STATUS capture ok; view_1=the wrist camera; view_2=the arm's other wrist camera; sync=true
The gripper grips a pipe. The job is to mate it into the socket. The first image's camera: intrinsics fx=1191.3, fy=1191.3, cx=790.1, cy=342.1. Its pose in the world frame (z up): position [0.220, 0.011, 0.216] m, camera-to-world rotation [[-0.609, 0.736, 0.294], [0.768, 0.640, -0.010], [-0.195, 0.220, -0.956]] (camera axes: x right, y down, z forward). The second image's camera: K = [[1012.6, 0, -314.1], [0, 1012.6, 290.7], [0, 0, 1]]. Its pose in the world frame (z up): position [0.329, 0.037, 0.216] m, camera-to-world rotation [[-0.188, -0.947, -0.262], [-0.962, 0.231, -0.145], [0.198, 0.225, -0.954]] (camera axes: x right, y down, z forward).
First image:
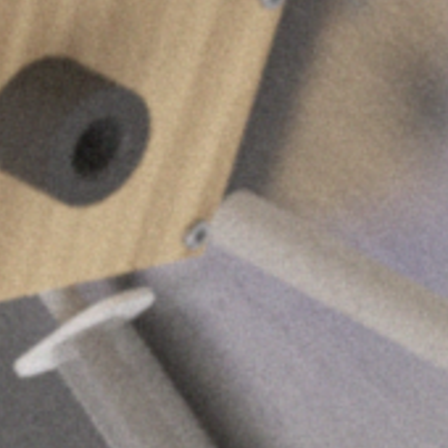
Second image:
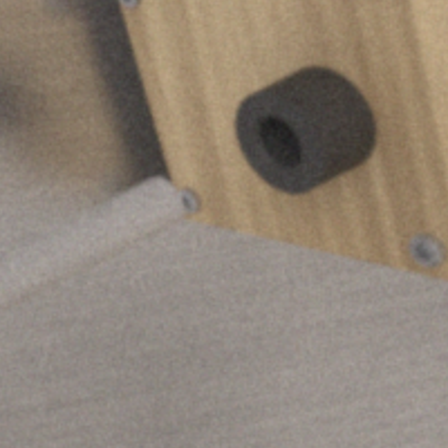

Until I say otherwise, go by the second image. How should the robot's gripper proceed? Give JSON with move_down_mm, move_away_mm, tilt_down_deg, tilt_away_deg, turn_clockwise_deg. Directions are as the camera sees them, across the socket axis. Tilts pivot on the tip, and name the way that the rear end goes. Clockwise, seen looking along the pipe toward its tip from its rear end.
{"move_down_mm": -0.1, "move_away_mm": 0.1, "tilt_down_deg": 0, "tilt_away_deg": 1, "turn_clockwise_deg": 0}
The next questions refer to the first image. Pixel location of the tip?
(231, 218)
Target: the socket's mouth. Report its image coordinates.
(101, 148)
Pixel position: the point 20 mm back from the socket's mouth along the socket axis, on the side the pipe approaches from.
(243, 223)
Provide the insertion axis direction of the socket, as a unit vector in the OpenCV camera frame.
[-0.89, -0.46, 0.08]
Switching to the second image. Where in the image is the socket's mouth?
(276, 143)
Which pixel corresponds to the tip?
(165, 200)
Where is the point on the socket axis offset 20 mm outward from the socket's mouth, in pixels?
(155, 204)
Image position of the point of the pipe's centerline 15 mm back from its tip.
(73, 246)
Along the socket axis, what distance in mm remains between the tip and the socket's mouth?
18 mm
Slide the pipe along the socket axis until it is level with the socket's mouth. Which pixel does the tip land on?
(277, 144)
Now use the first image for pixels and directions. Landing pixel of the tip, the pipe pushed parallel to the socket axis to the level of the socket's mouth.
(100, 148)
